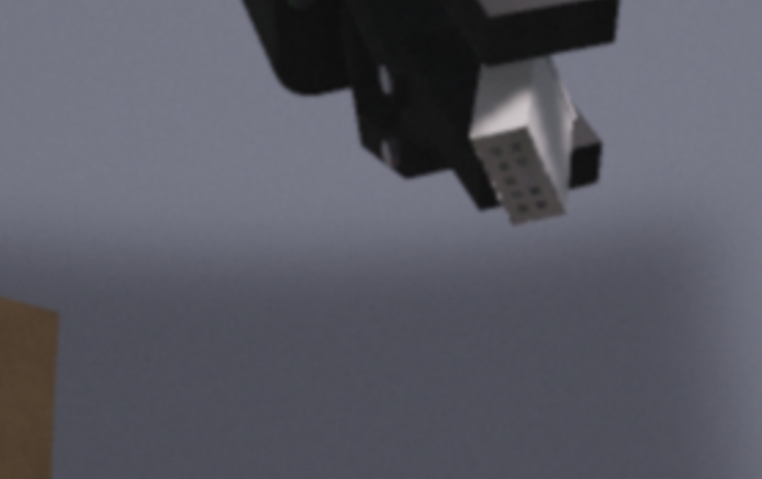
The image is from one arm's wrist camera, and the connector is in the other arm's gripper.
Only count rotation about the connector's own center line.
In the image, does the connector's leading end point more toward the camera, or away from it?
Toward
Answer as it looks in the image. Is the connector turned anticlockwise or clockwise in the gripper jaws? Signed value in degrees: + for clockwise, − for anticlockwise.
-22.4
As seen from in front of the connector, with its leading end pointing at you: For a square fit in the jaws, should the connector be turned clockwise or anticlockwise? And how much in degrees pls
Clockwise, 22.4 degrees
